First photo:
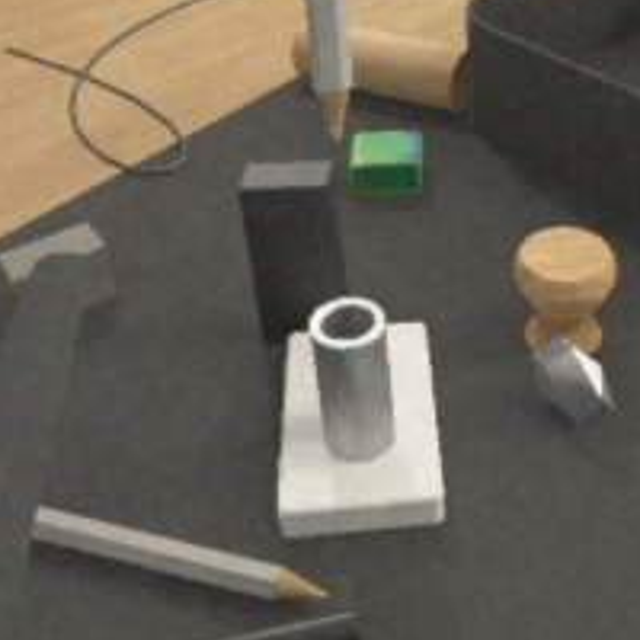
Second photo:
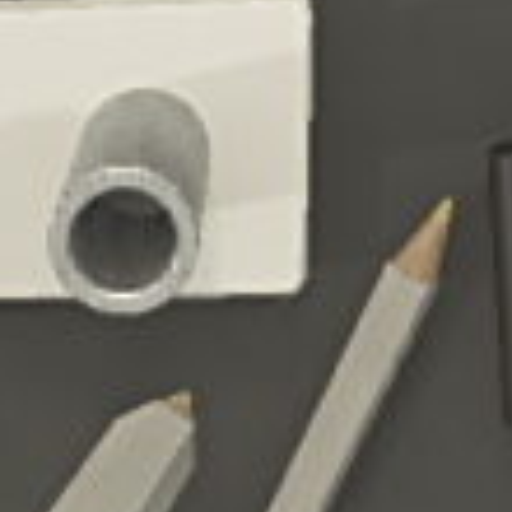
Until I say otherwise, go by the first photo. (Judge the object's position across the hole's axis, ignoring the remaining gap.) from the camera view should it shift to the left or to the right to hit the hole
to the left

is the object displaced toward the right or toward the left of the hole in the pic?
toward the right

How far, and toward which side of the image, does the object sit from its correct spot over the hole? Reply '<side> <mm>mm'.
right 3mm

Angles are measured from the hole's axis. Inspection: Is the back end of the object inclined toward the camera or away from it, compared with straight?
The back end is inclined 11° away from the camera.

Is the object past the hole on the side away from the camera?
No

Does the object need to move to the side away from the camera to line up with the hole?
Yes
